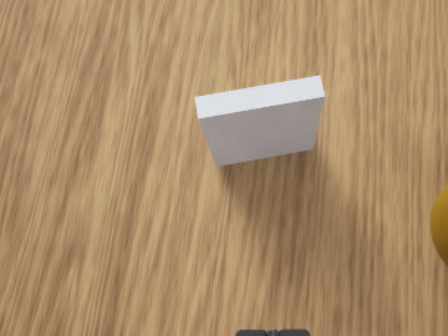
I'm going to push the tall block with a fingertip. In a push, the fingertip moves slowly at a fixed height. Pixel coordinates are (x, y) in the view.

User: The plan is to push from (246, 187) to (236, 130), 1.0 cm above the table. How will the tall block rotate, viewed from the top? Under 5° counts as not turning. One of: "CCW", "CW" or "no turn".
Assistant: CW
